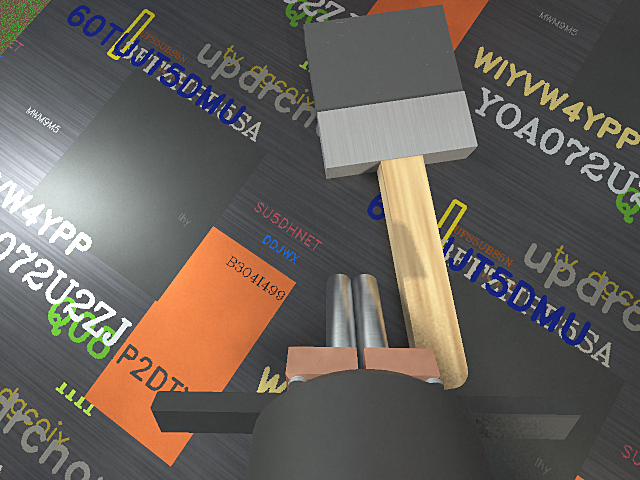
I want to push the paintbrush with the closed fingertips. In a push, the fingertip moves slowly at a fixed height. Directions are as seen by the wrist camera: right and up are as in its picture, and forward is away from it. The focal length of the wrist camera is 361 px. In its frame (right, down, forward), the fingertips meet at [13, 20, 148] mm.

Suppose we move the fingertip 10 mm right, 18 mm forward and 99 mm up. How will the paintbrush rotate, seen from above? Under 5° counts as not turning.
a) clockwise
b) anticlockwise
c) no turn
a

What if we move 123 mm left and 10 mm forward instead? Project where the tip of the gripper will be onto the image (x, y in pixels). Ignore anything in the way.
[69, 284]
